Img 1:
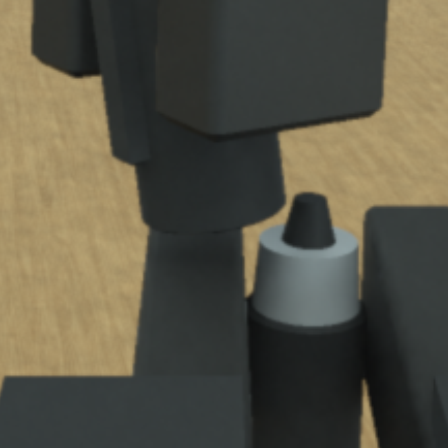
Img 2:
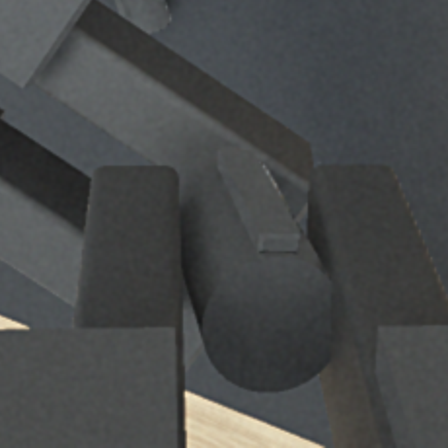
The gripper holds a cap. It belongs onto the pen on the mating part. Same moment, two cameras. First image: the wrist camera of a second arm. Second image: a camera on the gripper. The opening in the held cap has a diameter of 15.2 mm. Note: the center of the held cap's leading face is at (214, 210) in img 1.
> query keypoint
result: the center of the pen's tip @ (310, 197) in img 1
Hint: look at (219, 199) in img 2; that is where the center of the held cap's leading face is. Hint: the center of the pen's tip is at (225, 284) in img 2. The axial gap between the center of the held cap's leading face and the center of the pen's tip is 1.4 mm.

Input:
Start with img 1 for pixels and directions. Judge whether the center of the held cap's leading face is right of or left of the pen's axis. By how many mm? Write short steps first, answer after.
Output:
Leading end at (214, 210), pen at (310, 197)
Gap along the axis ≈ 1.4 mm
Pushed straight on, it lands at (213, 221)
Its miss has a component of 95.5 px left
Scale that way ≈ 8.16 px/mm
Offset = 95.5 / 8.16 = 11.7 mm
So: Left, 11.7 mm
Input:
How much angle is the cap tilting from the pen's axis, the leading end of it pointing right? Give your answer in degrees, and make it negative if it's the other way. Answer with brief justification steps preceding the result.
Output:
Leading end at (214, 210)
10 mm back along its center line: (204, 129)
If it were straight, that would be at (216, 129)
The difference has a component of 12.8 px left
At about 8.51 px/mm, that's 12.8 / 8.51 = 1.5 mm
Its back end leans asin(1.5 / 10) = 9° that way, so its leading end points right
So: 9
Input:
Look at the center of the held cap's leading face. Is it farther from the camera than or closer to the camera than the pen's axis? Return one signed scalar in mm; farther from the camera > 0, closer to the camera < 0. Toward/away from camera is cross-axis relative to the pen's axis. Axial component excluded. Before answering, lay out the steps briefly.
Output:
Img 1: leading end at (214, 210), pen at (310, 197)
Img 2: leading end at (219, 199), pen at (225, 284)
Let g be the gap along the axis, d the offset away from img 1's camera, and s the offset to the right in img 1
s ≈ -11.7 mm
In img 1 it looks -2.1 mm out along the axis: 0.95 g + 0.32 d + 0.01 s = -2.1
In img 2 it looks 0.3 mm across the axis (right is positive): 0.74 d - 0.68 s = 0.3
Solving: g = 1.4 mm, d = -10.3 mm
So: -10.3
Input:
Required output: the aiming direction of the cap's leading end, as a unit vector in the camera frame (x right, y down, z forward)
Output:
[0.12, 0.98, 0.14]
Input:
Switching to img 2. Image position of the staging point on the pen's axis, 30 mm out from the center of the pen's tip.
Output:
(237, 404)
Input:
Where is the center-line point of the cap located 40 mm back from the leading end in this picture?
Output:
(271, 319)
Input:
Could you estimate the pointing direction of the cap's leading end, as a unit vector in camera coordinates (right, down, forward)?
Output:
[-0.13, -0.16, 0.98]
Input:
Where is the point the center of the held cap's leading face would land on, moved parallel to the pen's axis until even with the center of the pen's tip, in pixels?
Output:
(218, 195)
